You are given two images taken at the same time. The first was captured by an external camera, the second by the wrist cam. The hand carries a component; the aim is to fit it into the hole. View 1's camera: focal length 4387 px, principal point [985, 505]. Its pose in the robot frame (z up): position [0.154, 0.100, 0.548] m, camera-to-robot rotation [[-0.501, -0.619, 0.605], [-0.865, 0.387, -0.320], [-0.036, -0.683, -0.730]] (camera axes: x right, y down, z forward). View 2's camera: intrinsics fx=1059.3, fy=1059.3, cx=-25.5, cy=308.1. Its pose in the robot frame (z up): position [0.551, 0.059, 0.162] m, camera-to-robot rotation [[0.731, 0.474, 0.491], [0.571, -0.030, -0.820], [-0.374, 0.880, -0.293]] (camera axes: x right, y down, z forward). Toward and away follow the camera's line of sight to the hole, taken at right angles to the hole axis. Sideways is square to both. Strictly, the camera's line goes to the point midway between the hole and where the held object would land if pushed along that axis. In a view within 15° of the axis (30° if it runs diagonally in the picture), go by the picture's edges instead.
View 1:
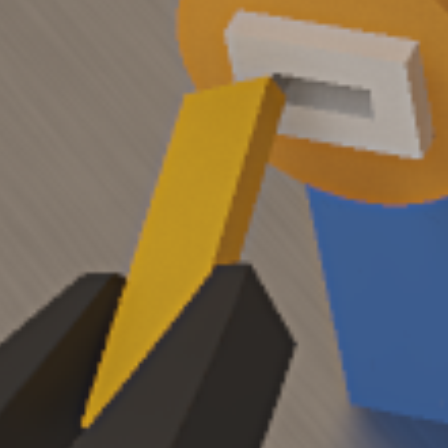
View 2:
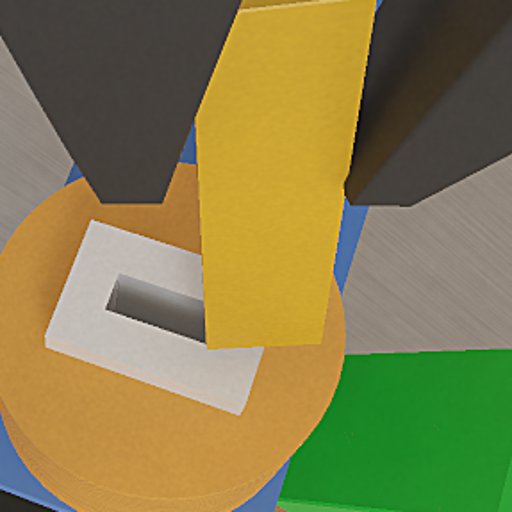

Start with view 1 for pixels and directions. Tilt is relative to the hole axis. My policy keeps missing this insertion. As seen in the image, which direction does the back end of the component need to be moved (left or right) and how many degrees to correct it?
Left, 11 degrees
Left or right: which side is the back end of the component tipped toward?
Right
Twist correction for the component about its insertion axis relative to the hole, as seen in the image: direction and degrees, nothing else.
clockwise 21°
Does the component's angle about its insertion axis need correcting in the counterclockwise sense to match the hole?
No.
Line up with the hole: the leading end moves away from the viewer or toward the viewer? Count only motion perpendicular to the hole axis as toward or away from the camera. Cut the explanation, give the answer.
Toward
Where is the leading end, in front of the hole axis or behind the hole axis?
Behind
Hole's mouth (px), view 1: [323, 96]
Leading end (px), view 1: [236, 95]
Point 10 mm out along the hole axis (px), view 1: [298, 139]
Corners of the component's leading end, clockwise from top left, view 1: [185, 93], [269, 73], [287, 96], [203, 116]
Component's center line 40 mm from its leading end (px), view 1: [176, 293]
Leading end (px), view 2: [261, 330]
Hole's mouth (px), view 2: [165, 309]
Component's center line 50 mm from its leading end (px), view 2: [273, 100]
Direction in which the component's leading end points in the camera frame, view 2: [0.21, 0.47, 0.86]
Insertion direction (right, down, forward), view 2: [0.09, 0.35, 0.93]
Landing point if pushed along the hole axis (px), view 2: [258, 336]
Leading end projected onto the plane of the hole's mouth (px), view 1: [242, 84]
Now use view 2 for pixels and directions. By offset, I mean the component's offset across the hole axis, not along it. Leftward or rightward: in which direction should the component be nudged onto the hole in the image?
Leftward
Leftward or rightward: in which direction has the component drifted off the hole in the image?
Rightward
